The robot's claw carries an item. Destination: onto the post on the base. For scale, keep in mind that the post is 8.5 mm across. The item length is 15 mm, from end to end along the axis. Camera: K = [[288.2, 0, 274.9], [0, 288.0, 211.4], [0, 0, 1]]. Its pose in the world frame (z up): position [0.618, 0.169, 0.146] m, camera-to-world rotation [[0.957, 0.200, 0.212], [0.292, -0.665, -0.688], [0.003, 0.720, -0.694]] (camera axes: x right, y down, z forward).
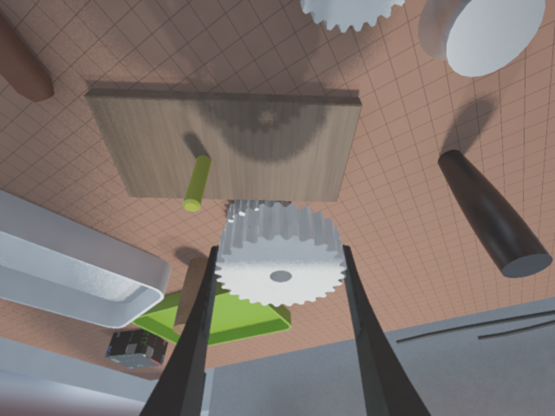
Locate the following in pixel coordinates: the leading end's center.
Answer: (280,244)
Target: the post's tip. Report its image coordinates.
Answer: (191,207)
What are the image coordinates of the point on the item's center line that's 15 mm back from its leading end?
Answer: (280,275)
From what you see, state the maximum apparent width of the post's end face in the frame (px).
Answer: 13 px
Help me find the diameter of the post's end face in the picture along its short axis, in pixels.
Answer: 8 px
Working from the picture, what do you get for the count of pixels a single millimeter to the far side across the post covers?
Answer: 1.4
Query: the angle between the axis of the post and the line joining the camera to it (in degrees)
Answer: 47°
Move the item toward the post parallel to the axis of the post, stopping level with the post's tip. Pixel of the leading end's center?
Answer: (279,207)
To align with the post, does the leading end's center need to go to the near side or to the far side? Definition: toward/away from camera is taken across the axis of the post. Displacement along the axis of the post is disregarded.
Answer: Far side
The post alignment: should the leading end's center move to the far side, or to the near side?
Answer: Far side
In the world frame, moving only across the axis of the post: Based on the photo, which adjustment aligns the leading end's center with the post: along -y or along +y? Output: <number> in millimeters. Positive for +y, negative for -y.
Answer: -12.4
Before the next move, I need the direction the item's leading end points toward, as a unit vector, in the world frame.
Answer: [0.00, 0.00, -1.00]
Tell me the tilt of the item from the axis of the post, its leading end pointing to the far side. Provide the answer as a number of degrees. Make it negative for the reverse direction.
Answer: 0
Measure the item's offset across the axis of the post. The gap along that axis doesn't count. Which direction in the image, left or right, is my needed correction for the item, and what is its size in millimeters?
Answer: Left, 41.6 mm
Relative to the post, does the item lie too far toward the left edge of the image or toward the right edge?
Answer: It lies too far toward the right edge.
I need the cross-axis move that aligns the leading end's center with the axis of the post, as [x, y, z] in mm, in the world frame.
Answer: [-40.6, -12.4, 0.0]
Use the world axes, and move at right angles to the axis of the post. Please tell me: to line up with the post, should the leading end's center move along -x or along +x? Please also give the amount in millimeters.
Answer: -x, 40.6 mm
